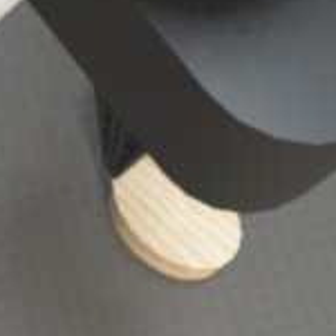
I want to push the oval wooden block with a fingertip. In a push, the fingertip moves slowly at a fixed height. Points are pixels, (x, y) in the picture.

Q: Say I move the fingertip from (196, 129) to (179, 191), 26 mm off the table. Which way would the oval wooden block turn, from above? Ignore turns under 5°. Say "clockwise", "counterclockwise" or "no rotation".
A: no rotation
